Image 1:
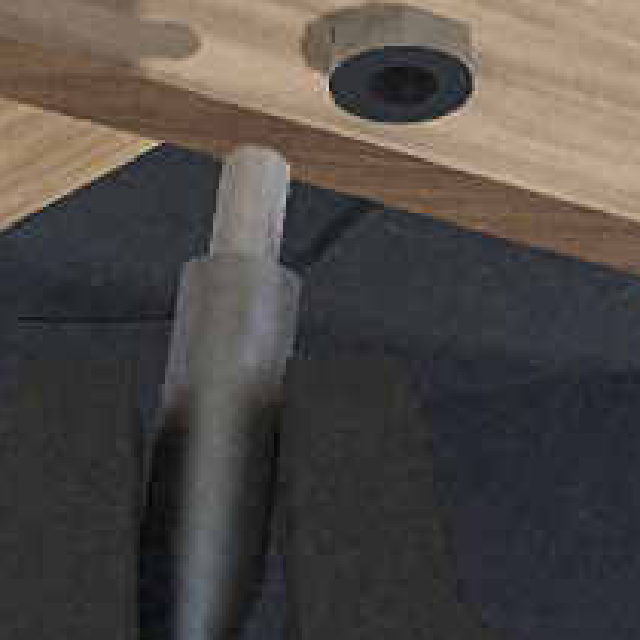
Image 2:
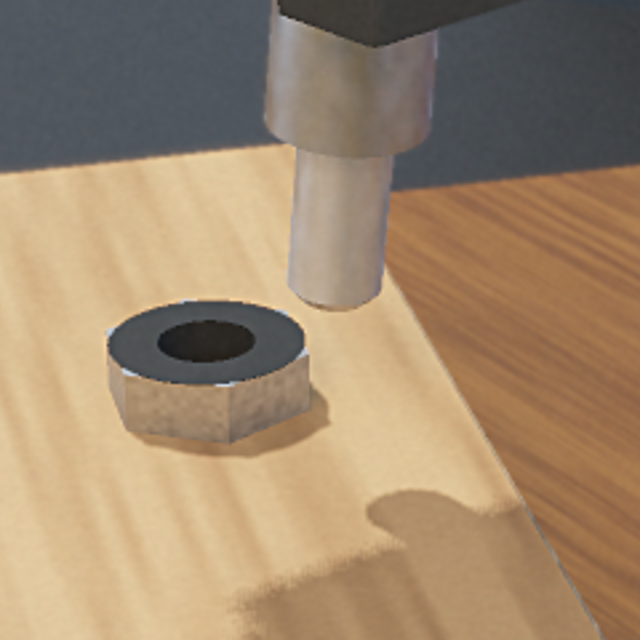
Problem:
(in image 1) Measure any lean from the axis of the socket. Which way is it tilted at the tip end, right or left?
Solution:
right
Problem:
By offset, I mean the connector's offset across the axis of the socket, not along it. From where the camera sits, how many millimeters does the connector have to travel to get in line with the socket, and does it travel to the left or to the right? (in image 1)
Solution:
11.7 mm, to the right
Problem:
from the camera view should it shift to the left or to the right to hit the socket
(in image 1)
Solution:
to the right
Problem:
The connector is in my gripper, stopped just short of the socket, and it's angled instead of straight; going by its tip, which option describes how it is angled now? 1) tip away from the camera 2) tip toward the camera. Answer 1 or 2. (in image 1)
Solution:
2
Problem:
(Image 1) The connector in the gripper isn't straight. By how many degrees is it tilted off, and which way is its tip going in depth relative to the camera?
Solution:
2°, tip toward the camera
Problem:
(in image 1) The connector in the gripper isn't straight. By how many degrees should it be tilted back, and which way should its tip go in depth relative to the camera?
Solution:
2°, tip away from the camera
